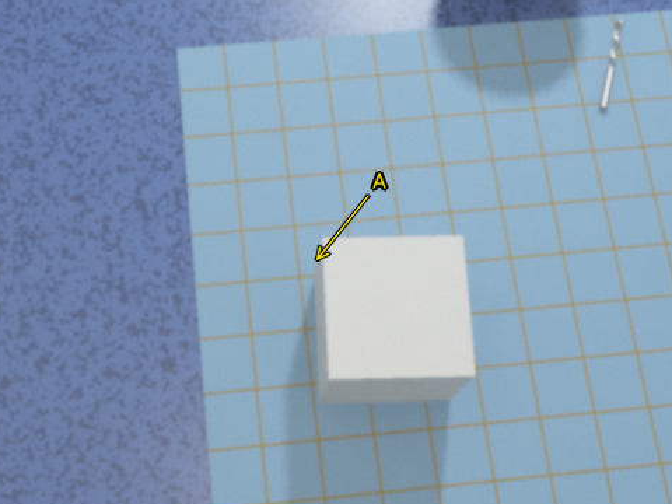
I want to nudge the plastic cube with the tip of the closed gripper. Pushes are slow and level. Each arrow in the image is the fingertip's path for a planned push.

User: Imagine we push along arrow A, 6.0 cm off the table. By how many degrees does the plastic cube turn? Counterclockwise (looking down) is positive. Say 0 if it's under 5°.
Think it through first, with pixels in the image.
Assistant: The push goes from (367, 196) to (317, 258).
In the image, it goes mostly down.
The center of mass is at (388, 322). Projected to the push's height, it's at (396, 307).
The push's line passes left of the center of mass.
Pushing down, left of the center of mass, turns it counterclockwise.
Answer: 26
